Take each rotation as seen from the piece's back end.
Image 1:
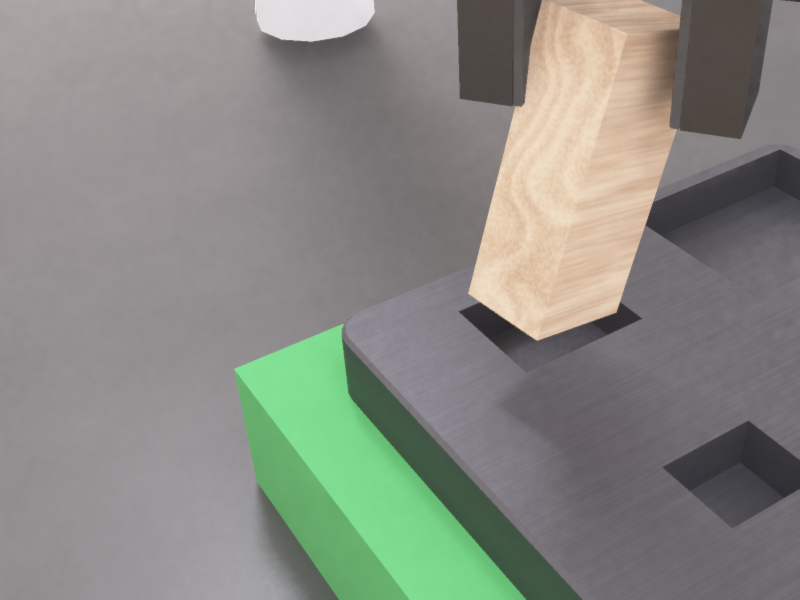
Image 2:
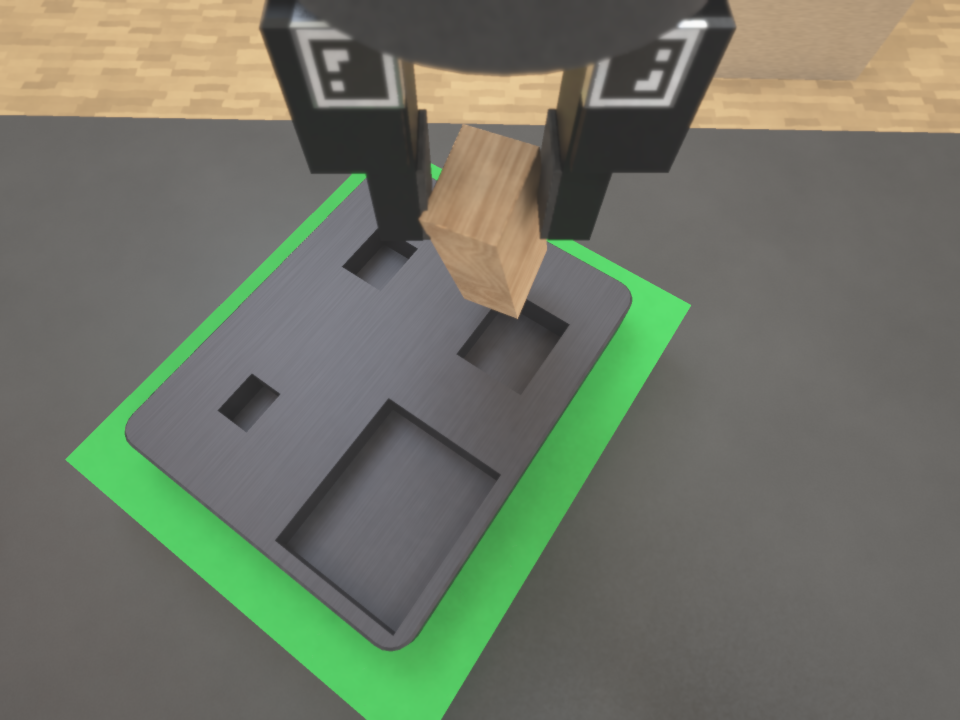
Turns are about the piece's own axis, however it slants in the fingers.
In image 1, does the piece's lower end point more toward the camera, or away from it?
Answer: away
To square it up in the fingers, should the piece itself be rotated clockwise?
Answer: no
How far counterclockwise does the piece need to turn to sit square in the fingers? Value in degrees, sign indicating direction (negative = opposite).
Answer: 24
